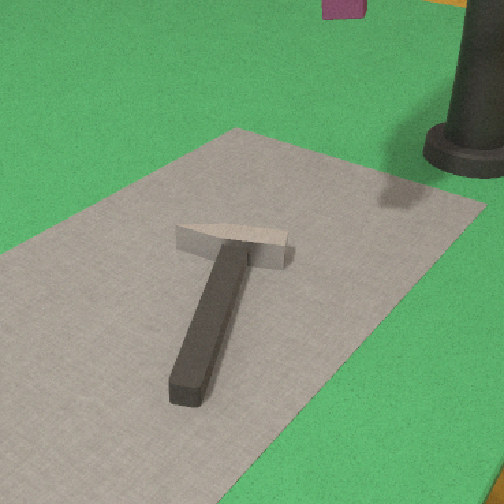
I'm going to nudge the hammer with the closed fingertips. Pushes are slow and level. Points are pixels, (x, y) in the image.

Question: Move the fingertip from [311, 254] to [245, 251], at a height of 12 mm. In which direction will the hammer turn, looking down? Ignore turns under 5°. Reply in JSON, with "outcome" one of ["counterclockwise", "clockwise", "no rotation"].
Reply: {"outcome": "no rotation"}
